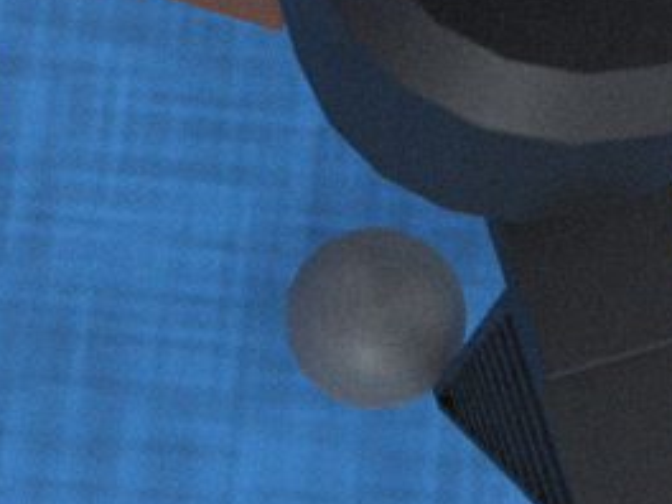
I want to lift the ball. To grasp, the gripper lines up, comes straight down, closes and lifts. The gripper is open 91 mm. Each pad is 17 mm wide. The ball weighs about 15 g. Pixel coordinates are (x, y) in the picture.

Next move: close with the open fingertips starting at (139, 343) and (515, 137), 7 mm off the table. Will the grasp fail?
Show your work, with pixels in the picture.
Way in: clear.
The fingers overlap it by 25 mm from their tips.
They meet a corner or a slope.
That's too steep for friction to hold.
Answer: Yes
